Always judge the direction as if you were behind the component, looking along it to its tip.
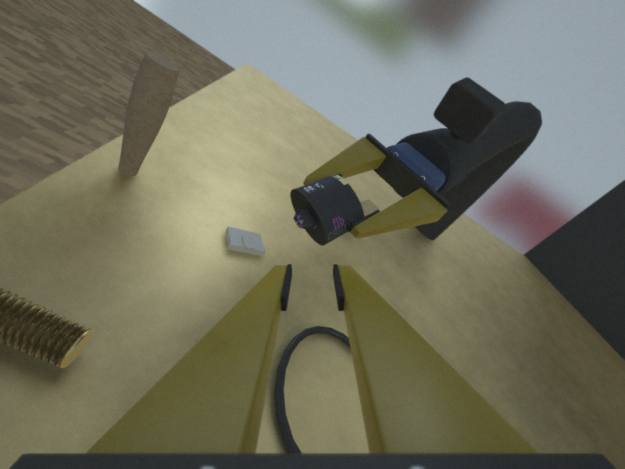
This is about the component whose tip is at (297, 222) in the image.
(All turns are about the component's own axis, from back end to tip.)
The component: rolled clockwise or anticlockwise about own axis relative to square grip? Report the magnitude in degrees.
Anticlockwise, 17.4°
